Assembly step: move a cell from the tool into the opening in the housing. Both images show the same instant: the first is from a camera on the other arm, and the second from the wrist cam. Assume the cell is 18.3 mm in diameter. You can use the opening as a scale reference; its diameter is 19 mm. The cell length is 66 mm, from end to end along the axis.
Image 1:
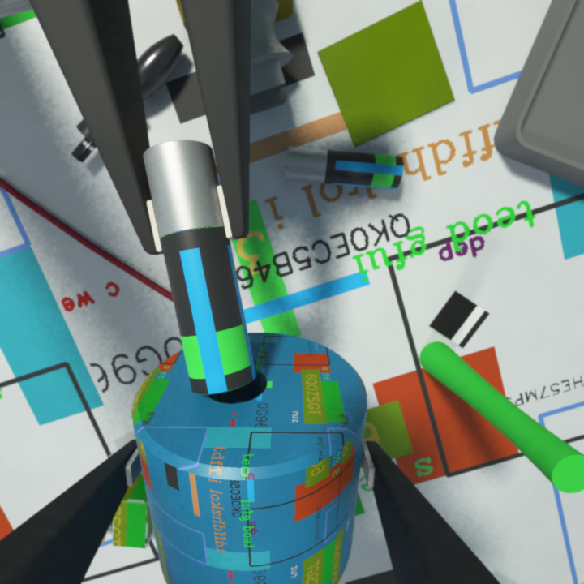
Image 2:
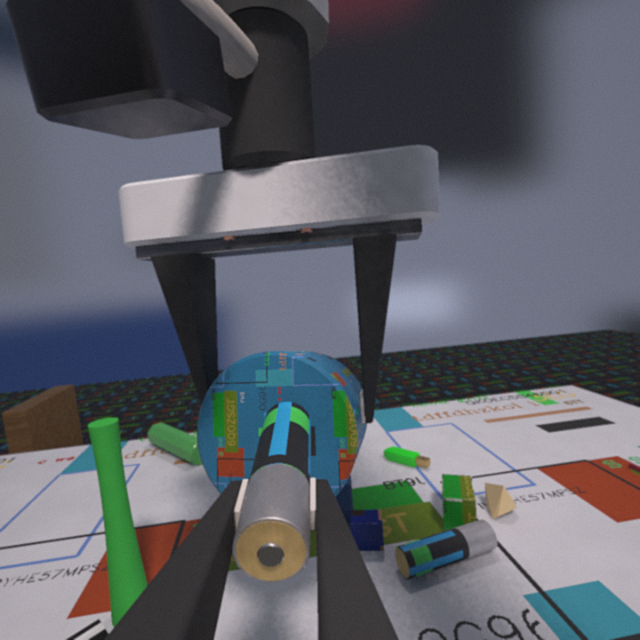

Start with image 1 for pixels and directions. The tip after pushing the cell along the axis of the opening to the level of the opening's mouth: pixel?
(225, 392)
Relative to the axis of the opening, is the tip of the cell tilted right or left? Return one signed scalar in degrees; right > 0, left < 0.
7
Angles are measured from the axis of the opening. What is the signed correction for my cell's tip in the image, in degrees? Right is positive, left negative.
-7°
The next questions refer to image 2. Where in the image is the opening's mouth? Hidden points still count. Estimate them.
(284, 432)
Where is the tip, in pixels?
(287, 422)
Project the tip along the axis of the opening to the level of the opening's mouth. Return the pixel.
(289, 421)
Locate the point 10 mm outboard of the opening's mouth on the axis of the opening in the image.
(277, 438)
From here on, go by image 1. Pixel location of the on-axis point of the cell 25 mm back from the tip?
(207, 297)
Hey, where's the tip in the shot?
(224, 383)
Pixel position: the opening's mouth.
(235, 383)
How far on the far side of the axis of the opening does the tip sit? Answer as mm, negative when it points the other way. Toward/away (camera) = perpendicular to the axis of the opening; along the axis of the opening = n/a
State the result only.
-4
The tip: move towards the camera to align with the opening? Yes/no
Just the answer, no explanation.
No
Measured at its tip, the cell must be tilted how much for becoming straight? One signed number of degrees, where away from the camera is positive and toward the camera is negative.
+19°
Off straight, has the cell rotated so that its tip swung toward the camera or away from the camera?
Toward the camera
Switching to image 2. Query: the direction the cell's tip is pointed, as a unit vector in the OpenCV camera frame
[-0.01, -0.24, 0.97]
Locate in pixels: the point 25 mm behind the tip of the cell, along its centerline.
(283, 457)
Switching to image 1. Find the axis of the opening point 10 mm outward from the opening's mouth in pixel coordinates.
(234, 354)
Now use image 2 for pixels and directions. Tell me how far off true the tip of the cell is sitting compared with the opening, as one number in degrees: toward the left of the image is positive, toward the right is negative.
11°
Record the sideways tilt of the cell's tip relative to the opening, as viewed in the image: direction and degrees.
Left, 11°
